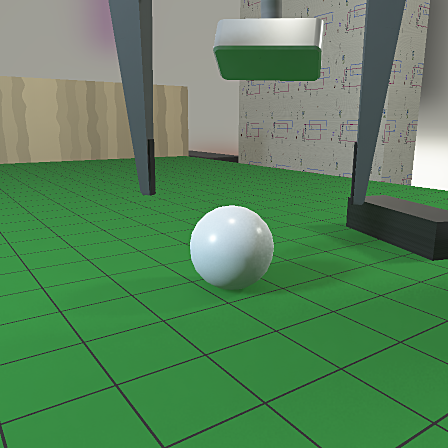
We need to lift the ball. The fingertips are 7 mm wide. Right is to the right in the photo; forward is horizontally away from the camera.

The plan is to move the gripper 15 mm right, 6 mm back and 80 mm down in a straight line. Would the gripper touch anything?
Yes.
